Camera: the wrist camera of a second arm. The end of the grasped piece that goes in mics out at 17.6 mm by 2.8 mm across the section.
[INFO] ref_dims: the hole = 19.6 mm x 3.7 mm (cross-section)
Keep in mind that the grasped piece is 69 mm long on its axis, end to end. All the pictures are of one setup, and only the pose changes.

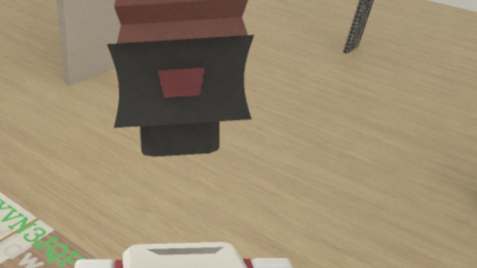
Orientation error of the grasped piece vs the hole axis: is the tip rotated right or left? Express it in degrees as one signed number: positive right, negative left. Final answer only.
3
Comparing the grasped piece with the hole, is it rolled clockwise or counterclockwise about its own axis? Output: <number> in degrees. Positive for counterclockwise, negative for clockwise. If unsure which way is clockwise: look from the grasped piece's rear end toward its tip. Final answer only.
-2
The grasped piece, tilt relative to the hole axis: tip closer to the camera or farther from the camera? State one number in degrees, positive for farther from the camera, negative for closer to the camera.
-1
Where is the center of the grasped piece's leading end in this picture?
(181, 153)
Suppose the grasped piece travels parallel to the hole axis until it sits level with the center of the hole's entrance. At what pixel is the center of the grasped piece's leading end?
(178, 251)

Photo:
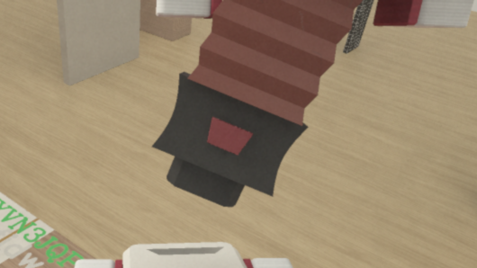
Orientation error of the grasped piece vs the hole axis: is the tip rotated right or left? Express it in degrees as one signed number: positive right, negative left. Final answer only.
-21
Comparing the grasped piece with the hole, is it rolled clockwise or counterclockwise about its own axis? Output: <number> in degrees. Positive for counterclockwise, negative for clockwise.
-12
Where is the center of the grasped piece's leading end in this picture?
(199, 195)
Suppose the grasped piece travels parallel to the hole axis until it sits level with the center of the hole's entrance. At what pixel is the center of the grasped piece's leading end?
(197, 249)

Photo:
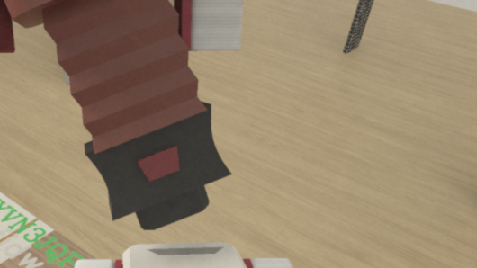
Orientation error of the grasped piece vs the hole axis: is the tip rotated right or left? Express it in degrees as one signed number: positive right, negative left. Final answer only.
19
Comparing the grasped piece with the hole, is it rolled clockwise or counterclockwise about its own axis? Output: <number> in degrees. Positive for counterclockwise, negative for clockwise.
5
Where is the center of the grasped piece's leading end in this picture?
(177, 219)
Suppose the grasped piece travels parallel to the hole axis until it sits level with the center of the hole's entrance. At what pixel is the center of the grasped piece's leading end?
(176, 249)

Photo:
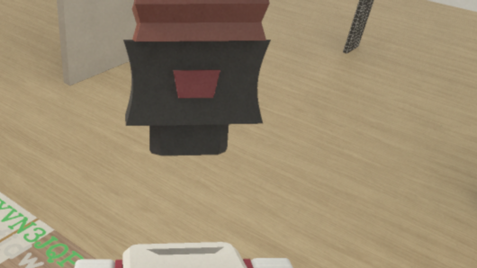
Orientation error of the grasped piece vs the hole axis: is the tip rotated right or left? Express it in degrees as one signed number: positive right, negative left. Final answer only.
0
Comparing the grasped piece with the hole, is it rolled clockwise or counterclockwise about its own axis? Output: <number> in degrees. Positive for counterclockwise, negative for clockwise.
0
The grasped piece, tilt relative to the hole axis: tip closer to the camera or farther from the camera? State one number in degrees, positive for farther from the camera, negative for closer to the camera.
0
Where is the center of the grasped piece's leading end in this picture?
(189, 154)
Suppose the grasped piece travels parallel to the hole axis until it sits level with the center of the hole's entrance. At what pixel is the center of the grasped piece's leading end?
(186, 251)

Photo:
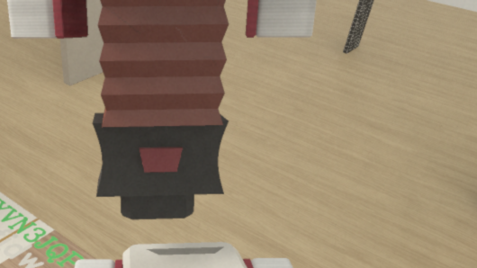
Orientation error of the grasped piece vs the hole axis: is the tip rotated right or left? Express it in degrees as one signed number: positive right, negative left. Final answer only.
0
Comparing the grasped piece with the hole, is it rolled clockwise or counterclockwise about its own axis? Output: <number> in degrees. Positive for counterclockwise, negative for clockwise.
0
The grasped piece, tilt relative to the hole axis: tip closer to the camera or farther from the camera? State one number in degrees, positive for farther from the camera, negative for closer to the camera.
0
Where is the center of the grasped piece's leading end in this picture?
(157, 217)
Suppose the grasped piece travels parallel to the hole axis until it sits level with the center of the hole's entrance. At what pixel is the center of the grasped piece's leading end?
(157, 249)

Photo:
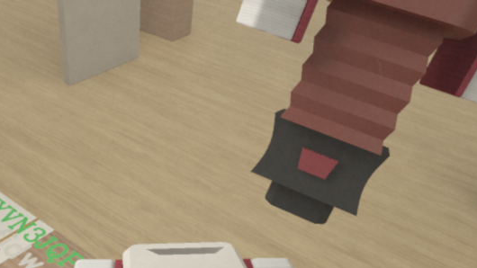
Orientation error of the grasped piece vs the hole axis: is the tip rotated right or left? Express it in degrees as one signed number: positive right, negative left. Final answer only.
-17
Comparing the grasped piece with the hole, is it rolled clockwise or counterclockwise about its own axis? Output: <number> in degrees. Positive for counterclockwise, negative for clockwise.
-28
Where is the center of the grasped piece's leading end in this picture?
(293, 212)
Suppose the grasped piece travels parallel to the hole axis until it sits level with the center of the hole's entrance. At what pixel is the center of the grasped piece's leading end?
(291, 225)

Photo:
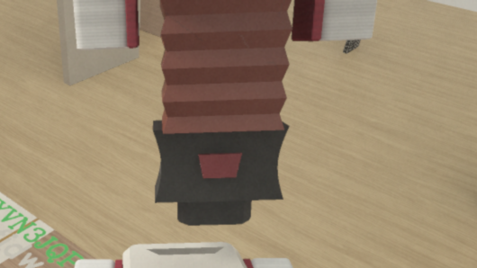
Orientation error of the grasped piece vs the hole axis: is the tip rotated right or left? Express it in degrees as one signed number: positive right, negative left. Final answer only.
2
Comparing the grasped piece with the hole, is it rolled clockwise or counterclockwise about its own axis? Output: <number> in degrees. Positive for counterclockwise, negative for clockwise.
-4
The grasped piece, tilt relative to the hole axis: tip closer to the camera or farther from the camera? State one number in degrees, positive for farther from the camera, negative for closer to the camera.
-1
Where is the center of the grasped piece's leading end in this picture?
(214, 223)
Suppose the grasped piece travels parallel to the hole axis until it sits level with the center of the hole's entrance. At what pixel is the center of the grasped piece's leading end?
(213, 250)

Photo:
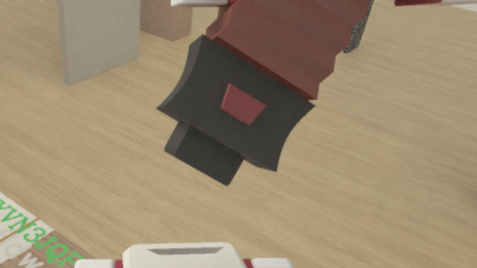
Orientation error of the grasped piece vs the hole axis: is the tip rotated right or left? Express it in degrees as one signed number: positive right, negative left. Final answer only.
-27
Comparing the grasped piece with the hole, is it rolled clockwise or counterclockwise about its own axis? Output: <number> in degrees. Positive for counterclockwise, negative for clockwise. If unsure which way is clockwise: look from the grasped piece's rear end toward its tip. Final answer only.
1
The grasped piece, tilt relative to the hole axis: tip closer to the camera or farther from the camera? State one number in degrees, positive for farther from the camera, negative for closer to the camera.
-16
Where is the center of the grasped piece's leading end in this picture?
(197, 169)
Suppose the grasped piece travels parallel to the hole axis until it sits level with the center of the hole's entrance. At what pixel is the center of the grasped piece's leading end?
(194, 251)
